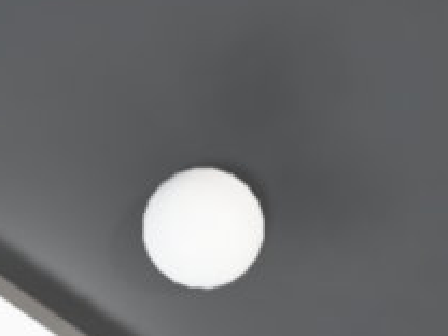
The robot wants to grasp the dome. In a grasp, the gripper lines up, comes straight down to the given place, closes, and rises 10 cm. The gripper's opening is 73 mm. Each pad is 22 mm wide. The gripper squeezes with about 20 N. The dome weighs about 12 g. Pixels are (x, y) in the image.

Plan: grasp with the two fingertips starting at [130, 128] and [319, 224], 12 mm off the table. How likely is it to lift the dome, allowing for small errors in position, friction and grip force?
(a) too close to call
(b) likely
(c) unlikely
c
